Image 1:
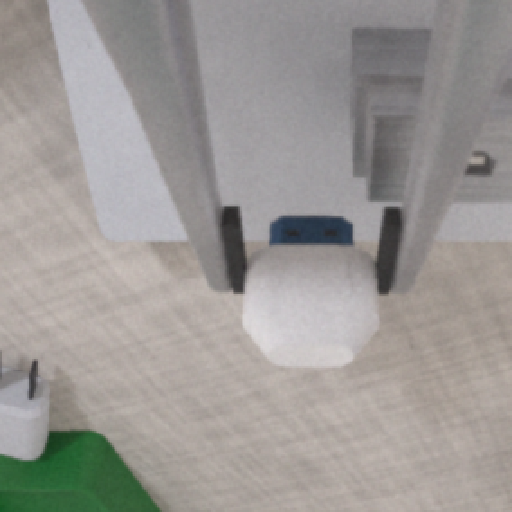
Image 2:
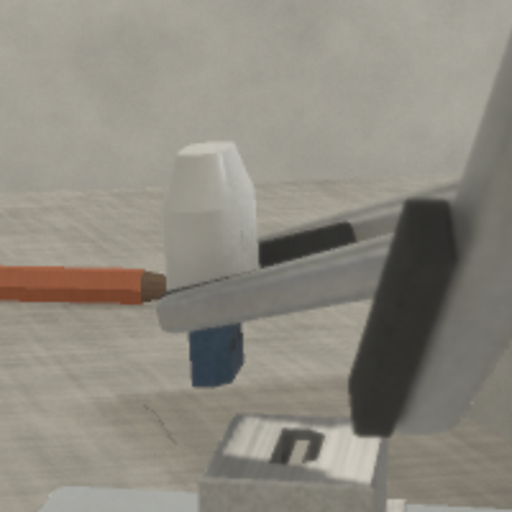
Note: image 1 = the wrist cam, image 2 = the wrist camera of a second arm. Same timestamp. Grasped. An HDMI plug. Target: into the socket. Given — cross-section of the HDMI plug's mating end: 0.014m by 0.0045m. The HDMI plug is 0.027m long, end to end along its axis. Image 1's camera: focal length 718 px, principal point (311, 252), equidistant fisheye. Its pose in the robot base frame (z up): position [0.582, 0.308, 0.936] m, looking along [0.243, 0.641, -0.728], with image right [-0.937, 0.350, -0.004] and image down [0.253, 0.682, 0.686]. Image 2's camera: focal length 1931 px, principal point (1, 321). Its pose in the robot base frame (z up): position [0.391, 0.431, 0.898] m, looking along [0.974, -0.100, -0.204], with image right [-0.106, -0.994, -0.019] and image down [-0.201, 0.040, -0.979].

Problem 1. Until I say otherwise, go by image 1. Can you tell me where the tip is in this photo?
(311, 224)
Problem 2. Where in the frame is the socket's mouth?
(451, 162)
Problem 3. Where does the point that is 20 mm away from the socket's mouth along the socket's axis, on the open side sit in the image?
(471, 246)
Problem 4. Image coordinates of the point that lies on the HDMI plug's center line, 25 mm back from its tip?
(310, 344)
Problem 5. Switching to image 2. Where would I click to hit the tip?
(220, 374)
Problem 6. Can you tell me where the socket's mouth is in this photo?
(298, 446)
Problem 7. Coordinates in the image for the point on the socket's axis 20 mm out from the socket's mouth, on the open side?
(300, 261)
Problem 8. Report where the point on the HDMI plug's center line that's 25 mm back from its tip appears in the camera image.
(206, 165)
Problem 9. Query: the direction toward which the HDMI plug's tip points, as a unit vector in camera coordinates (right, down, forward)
[0.08, 0.98, 0.19]
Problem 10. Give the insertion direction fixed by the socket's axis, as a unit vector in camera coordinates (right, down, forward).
[0.02, 0.98, 0.20]
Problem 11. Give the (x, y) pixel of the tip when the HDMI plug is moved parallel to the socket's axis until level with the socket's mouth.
(220, 391)
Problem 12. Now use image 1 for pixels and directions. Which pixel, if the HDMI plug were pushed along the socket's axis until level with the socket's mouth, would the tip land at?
(311, 216)
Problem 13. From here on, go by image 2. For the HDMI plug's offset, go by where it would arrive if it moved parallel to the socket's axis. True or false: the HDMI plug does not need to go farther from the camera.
True
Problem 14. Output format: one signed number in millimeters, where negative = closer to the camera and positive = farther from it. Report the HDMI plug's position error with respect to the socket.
24
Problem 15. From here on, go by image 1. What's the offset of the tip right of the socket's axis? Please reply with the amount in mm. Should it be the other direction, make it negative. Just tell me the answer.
-24
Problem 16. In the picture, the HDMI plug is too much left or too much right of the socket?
Too much left
